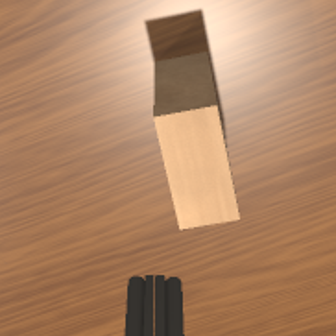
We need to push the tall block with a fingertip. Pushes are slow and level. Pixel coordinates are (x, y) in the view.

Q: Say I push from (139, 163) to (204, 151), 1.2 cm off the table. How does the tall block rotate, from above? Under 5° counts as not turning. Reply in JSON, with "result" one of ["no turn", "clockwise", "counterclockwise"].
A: {"result": "counterclockwise"}
